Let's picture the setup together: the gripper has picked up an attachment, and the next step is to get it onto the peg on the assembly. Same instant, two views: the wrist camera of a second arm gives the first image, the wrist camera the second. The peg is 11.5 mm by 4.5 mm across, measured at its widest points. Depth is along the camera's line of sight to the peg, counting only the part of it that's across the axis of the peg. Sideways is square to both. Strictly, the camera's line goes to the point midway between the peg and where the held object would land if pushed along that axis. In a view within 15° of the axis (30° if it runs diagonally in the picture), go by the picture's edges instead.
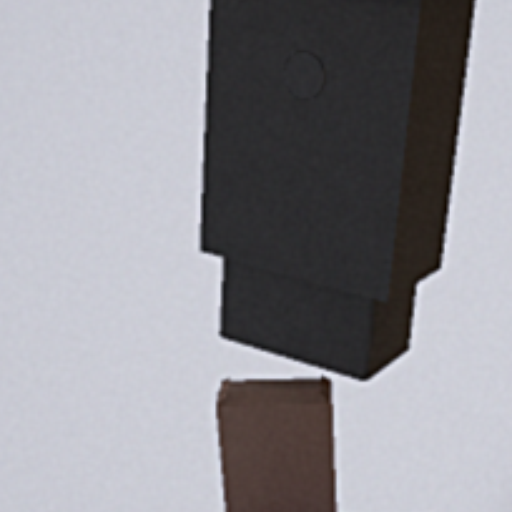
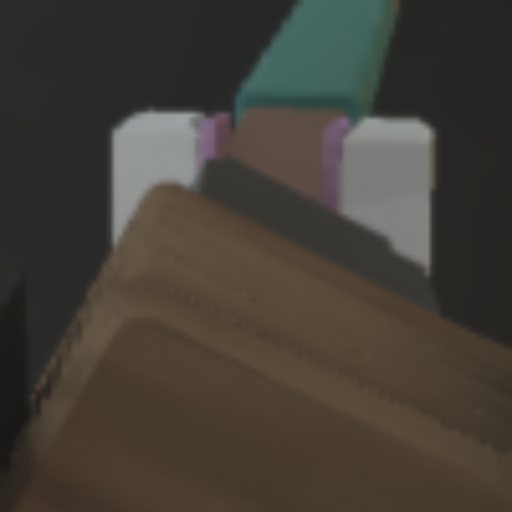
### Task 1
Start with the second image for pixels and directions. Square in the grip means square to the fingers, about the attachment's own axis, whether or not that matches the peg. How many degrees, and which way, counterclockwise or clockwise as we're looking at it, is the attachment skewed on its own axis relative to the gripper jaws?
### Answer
28 degrees clockwise

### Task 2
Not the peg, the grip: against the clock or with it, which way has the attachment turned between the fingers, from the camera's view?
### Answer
with

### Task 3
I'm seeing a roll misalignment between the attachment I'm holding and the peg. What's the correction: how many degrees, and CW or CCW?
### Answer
28° CCW

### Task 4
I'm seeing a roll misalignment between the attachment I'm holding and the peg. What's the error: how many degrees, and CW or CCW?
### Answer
28° CW

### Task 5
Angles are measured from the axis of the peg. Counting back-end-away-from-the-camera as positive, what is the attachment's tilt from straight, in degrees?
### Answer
-5 degrees

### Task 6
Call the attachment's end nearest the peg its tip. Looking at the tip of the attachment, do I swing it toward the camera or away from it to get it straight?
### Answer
Toward

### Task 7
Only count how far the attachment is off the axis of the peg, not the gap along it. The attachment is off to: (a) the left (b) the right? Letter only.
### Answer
b

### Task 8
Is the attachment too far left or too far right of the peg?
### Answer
right

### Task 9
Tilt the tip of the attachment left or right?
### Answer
Right

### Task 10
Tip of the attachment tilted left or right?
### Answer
Left

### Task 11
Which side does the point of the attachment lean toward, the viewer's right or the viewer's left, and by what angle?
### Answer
The viewer's left, 5°

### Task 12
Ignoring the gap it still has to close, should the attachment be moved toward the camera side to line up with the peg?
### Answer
No
